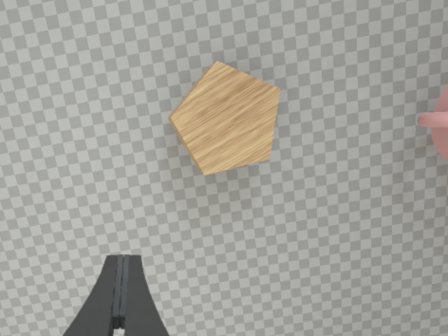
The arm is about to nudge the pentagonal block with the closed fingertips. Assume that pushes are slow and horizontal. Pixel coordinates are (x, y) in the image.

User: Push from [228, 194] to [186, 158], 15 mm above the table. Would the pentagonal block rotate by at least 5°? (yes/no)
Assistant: yes
